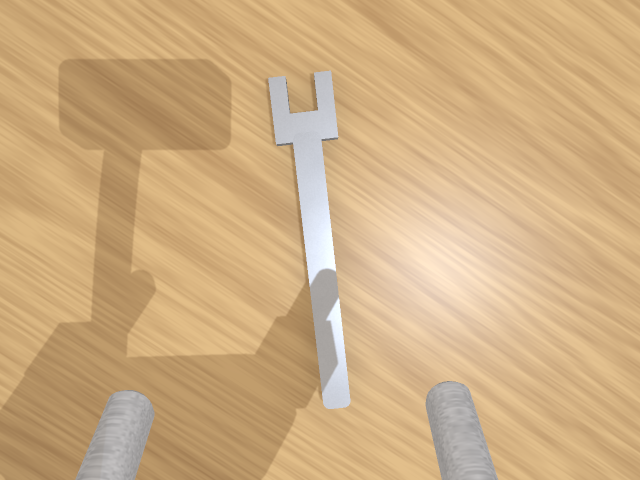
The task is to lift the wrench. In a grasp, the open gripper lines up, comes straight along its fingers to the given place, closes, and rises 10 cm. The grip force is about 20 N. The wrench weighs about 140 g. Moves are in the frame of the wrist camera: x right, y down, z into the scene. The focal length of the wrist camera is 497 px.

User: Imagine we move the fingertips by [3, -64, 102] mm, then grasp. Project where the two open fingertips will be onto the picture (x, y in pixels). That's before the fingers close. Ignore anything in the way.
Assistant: [233, 193] and [384, 188]

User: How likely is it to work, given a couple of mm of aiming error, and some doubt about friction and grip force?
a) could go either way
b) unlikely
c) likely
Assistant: c

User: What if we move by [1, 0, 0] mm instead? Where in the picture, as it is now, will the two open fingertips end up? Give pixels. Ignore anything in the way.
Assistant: [157, 403] and [428, 396]

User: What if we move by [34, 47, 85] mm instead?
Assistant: [300, 448] and [463, 444]

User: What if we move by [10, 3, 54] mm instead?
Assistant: [229, 362] and [420, 357]

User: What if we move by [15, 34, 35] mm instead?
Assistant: [235, 471] and [448, 466]

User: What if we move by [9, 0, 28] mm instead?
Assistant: [212, 373] and [434, 367]

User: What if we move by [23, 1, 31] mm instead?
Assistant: [257, 375] and [475, 369]

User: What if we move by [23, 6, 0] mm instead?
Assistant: [242, 428] and [513, 421]
